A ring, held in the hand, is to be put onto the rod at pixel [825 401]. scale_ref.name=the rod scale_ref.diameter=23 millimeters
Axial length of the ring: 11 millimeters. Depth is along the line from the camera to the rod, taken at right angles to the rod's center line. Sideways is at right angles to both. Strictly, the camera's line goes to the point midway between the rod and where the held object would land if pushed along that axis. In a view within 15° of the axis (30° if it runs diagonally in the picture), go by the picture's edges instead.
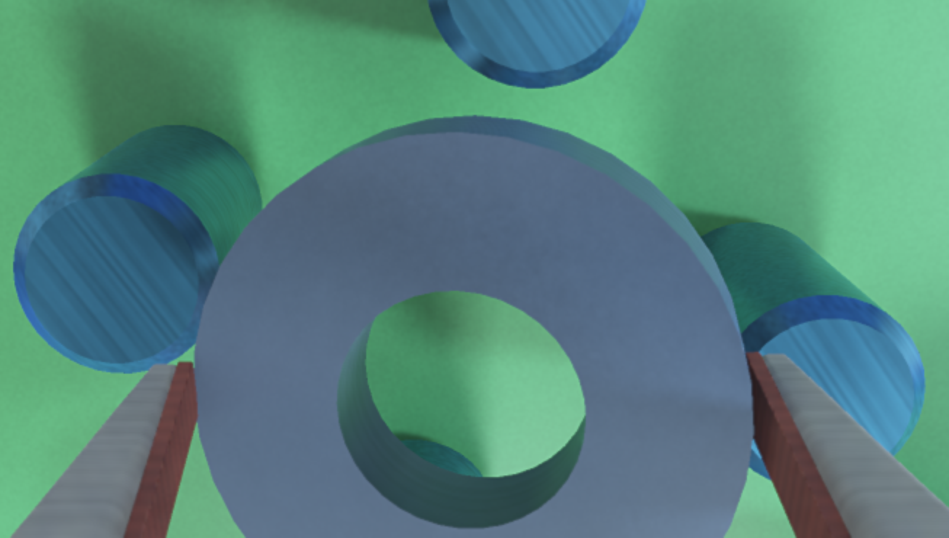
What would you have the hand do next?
Tilt the ring's tail end 9° to the right and 6° away from the viewer, pivoting on its leading end. Shift the ring 31.7 mm to the right and 22.2 mm away from the viewer. Then push it straight on.
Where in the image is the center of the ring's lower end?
(476, 370)
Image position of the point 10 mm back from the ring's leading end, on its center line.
(460, 407)
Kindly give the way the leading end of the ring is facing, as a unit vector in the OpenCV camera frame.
[0.22, -0.20, 0.96]
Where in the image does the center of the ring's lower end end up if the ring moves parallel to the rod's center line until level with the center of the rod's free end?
(474, 347)
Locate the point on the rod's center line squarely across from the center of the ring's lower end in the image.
(846, 426)
